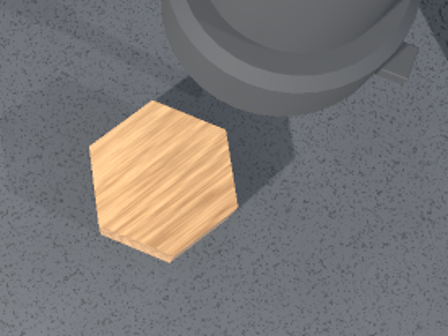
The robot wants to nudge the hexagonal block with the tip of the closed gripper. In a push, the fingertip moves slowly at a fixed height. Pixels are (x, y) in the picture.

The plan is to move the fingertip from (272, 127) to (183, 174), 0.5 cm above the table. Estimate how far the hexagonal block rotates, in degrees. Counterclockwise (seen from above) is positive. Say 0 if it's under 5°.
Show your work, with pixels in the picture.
In the picture, it goes mostly left.
The center of mass is at (161, 183). Projected to the push's height, it's at (160, 188).
The push's line passes through the center of mass.
Pushing left, through the center of mass, slides it with almost no turn.
Answer: 0
